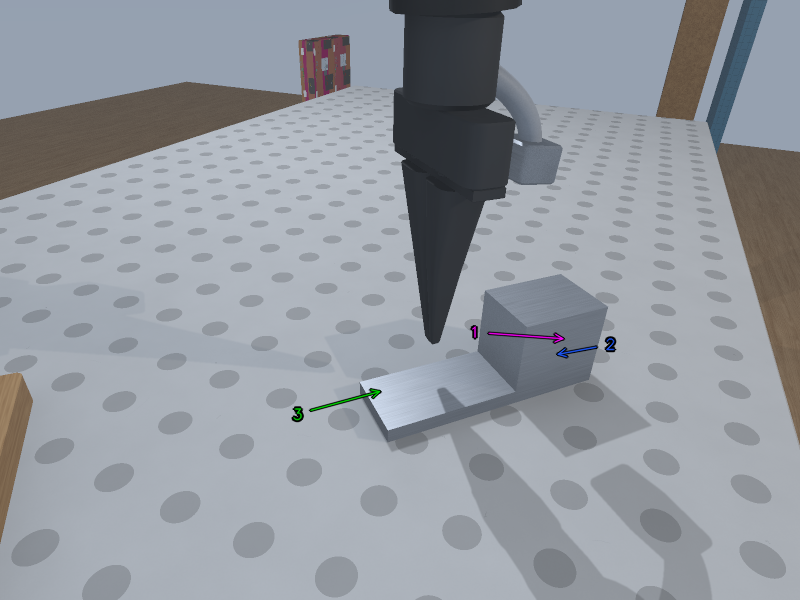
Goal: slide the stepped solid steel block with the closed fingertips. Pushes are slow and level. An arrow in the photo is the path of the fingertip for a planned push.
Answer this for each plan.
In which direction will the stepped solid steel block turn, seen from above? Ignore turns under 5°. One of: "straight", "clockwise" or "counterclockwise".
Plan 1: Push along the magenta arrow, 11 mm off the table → clockwise
